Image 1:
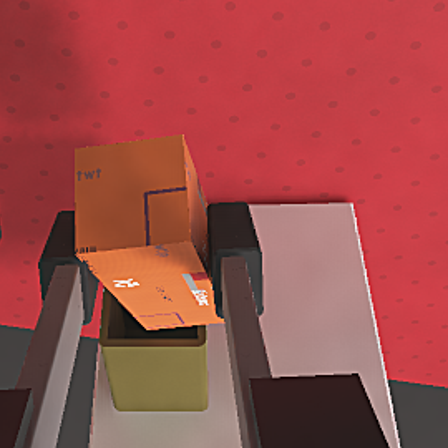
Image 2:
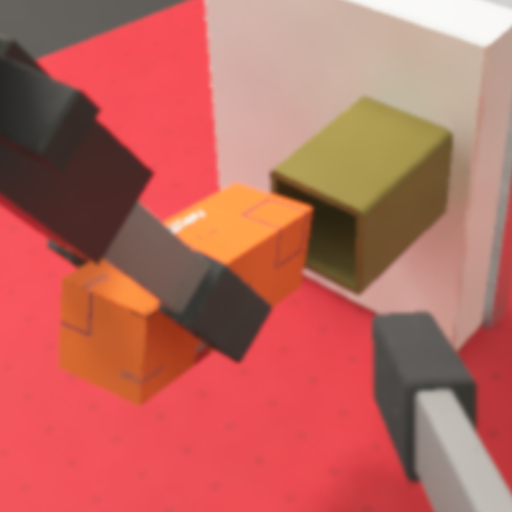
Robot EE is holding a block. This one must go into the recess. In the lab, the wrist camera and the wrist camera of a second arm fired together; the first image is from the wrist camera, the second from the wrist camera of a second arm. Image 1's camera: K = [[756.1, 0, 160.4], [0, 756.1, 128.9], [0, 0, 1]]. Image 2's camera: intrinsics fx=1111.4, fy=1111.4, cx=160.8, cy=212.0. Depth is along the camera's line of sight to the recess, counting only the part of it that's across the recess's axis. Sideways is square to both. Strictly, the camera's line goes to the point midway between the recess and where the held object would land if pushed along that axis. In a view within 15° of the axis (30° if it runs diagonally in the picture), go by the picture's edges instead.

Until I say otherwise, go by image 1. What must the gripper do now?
Tilt the block's back end 8° right and 17° farther from the camera, pivoting on its tip. Twist it 3° clockwise, as seen from its back end. Shift the block 9.0 mm left and 1.5 mm farther from the camera. Then guide it straight in.
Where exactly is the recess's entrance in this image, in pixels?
[153, 299]
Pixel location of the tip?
[184, 285]
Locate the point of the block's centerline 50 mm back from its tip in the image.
[149, 226]
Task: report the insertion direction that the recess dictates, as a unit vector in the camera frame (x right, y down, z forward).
[0.06, 0.70, 0.71]
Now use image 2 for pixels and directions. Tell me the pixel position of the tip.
[268, 234]
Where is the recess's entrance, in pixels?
[315, 233]
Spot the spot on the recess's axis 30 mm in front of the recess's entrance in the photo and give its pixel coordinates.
[241, 299]
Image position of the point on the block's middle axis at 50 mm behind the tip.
[155, 306]
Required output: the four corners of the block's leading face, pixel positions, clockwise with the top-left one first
[235, 182], [312, 208], [301, 286], [227, 259]
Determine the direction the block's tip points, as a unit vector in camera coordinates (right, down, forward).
[0.58, -0.31, 0.75]
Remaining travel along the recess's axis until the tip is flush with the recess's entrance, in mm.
8.1 mm
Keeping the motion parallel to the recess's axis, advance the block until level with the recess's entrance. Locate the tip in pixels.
[287, 217]
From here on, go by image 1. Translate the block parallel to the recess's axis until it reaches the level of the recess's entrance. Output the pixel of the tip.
[185, 301]
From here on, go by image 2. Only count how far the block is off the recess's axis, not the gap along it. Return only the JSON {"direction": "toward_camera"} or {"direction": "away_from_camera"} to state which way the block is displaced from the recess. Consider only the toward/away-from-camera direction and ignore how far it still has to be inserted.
{"direction": "away_from_camera"}
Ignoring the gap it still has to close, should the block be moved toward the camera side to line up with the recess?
Yes
